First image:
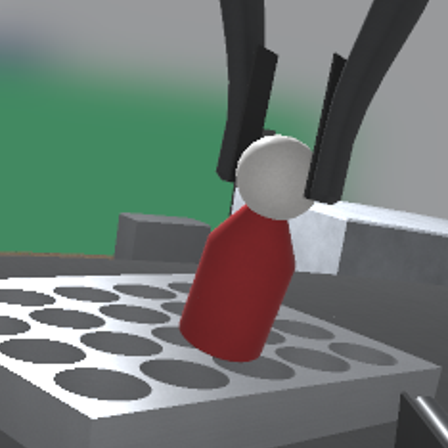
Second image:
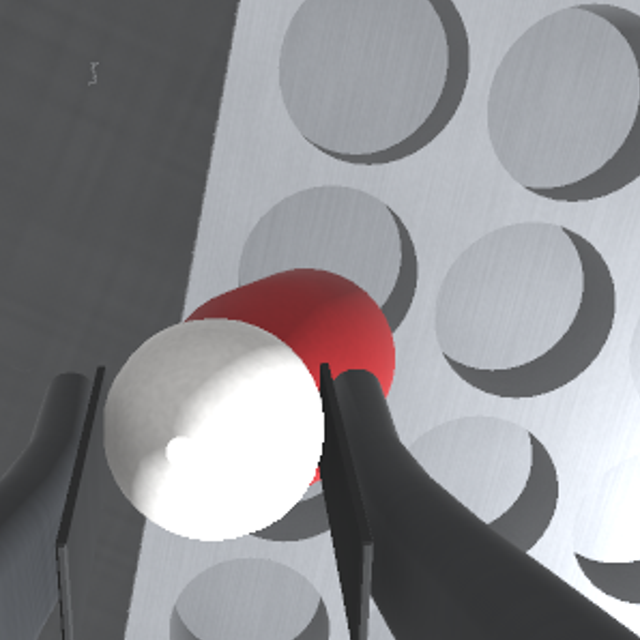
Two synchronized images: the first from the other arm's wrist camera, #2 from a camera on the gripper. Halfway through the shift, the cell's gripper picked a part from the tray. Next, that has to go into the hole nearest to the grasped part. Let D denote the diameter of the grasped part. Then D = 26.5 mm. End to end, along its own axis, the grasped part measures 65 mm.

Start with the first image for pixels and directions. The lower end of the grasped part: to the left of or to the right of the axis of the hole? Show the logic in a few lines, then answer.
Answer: Leading end at (220, 338), hole at (184, 373)
Gap along the axis ≈ 11.0 mm
Pushed straight in, it lands at (214, 372)
Its miss has a component of 29.0 px right
Scale that way ≈ 3.3 px/mm
Offset = 29.0 / 3.3 = 8.8 mm
=> Right
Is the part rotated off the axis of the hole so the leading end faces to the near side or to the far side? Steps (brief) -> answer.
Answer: If it were straight, the part would be seen about 76° from end-on
It's seen about 63° from end-on
Its tail end leans 76 - 63 = 13° to the near side, so its leading end points to the far side
=> Far side
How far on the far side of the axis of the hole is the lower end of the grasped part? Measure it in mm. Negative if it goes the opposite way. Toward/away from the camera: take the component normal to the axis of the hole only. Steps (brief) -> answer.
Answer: Leading end at (220, 338), hole at (184, 373)
Gap along the axis ≈ 11.0 mm
Pushed straight in, it lands at (214, 372)
Its miss has a component of 5.9 px to the far side
Scale that way ≈ 0.95 px/mm
Offset = 5.9 / 0.95 = 6.2 mm
=> +6.2
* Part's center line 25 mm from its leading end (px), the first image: (246, 266)
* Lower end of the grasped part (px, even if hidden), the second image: (305, 358)
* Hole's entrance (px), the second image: (327, 277)
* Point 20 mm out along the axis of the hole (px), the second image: (340, 303)
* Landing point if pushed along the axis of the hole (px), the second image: (300, 341)
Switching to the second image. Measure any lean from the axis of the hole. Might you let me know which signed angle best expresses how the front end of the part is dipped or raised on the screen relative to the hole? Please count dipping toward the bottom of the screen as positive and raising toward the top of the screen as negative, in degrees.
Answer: +5°
